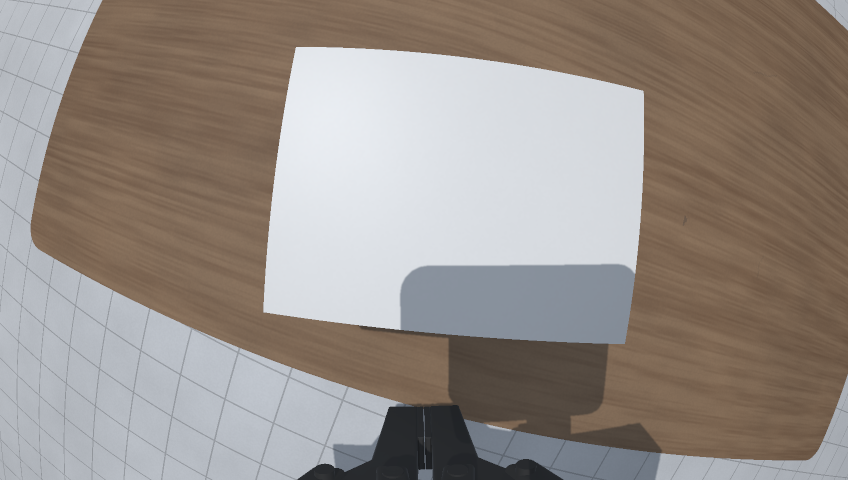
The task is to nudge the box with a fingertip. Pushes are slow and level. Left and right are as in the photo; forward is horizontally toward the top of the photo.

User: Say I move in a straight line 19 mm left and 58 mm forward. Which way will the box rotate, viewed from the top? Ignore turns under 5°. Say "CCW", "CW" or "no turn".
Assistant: CW

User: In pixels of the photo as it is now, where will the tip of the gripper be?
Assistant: (357, 236)

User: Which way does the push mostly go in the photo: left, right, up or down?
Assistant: up

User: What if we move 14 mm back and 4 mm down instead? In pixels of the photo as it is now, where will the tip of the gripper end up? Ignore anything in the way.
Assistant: (423, 452)
